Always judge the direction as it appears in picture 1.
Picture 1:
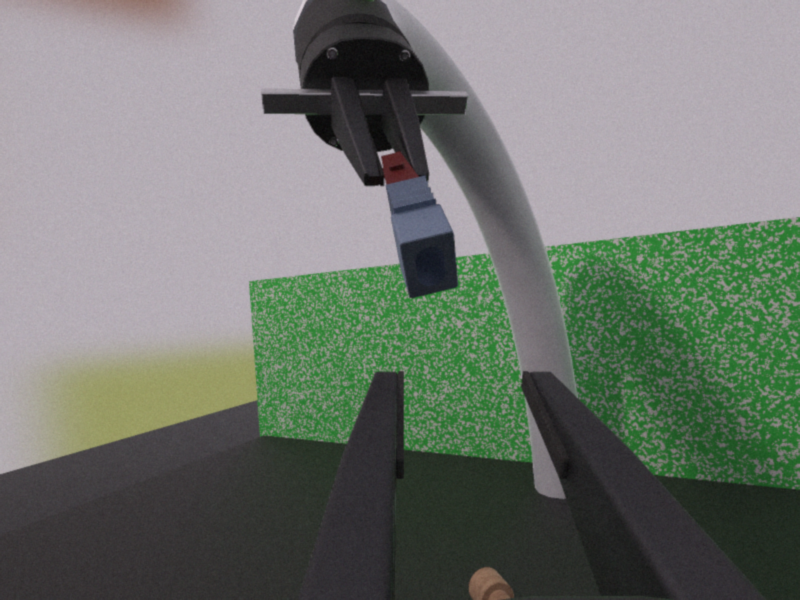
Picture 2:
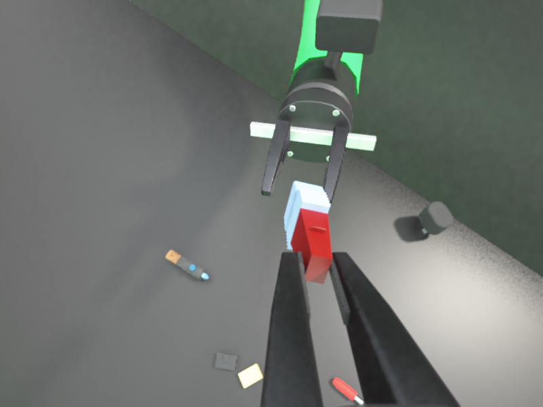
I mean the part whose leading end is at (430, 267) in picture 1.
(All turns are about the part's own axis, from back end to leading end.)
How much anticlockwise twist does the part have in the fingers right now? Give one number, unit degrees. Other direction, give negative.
13
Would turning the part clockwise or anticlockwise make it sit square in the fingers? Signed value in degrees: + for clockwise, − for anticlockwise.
13
